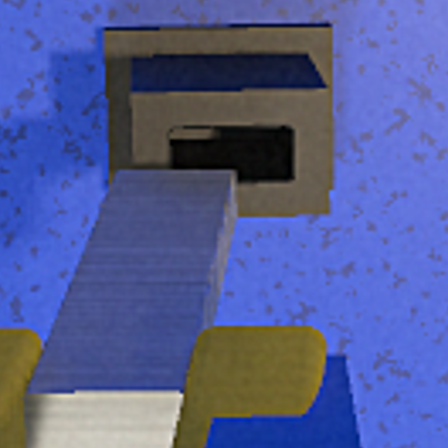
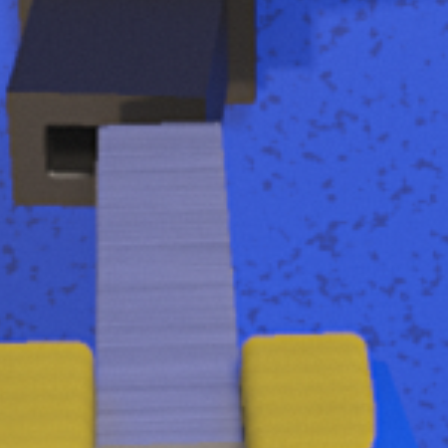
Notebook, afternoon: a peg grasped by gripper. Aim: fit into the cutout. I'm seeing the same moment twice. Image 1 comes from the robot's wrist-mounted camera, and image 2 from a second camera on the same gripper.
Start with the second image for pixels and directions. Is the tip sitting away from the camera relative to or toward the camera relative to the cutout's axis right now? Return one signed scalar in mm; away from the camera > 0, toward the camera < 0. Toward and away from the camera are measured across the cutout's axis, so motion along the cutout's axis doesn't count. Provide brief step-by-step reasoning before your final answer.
Tip at (160,149), cutout at (107,152)
Gap along the axis ≈ 3.2 mm
Pushed straight in, it lands at (165,126)
Its miss has a component of 37.1 px toward the camera
Scale that way ≈ 12.26 px/mm
Offset = 37.1 / 12.26 = 3.0 mm
So: -3.0
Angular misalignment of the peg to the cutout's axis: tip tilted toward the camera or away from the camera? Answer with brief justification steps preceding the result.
Tip at (160,149)
30 mm back along its center line: (167,362)
If it were straight, that would be at (111,398)
The difference has a component of 44.4 px toward the camera
At about 13.53 px/mm, that's 44.4 / 13.53 = 3.3 mm
Its tail end leans asin(3.3 / 30) = 6° that way, so its tip points away from the camera
So: Away
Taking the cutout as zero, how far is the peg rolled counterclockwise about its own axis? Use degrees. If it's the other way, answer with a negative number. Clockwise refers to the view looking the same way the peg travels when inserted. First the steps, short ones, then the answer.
Across its tip, its midline runs from (99,150) to (221,147)
Matched to the cutout, that would run from (99,150) to (221,147)
So it's rolled about 0°
So: 0
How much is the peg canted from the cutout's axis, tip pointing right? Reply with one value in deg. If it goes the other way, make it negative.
-5
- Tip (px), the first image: (176,195)
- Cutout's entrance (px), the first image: (231,155)
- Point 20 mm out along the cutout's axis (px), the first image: (246,212)
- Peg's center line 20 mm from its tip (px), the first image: (147,287)
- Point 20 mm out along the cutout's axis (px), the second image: (72,307)
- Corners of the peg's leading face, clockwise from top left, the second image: (98,126), (221,123), (222,171), (100,175)
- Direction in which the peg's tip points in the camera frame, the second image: [-0.04, -0.49, 0.87]
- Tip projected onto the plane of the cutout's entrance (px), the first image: (175,186)
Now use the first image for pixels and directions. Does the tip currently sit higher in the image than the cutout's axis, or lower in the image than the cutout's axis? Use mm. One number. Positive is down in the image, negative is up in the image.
2.2
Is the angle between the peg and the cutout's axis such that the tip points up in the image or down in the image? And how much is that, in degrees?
Up, 5°
